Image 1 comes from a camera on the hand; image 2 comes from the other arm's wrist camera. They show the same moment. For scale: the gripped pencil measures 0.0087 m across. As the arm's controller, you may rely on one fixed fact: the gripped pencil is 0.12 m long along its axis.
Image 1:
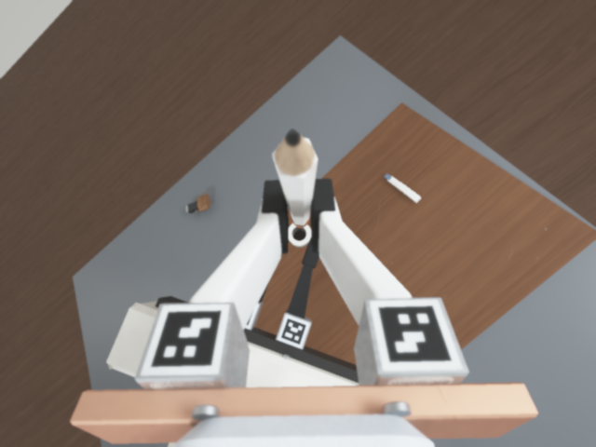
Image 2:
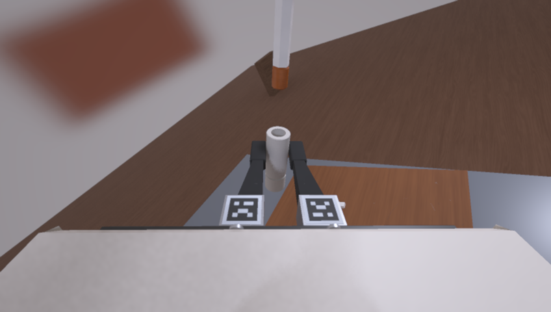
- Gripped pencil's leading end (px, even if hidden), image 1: (300, 220)
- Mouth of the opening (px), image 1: (299, 233)
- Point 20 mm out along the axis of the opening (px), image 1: (298, 231)
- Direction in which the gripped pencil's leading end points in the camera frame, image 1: [0.02, 0.10, 0.99]
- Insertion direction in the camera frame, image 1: [0.02, 0.10, 0.99]
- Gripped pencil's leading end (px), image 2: (279, 87)
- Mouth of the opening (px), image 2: (278, 132)
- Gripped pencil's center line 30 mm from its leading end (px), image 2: (283, 25)
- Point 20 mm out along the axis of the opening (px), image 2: (280, 102)
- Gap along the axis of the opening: 26.1 mm
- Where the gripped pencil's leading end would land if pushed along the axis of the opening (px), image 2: (277, 127)
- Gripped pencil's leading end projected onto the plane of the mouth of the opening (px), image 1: (301, 224)
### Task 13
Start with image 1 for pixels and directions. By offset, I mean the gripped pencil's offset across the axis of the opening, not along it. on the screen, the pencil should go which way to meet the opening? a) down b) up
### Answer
a
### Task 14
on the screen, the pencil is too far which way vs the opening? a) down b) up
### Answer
b
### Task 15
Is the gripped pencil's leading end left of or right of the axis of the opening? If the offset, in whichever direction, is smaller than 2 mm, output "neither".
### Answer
neither
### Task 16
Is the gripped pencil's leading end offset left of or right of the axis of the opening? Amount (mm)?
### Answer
Right, 1.2 mm
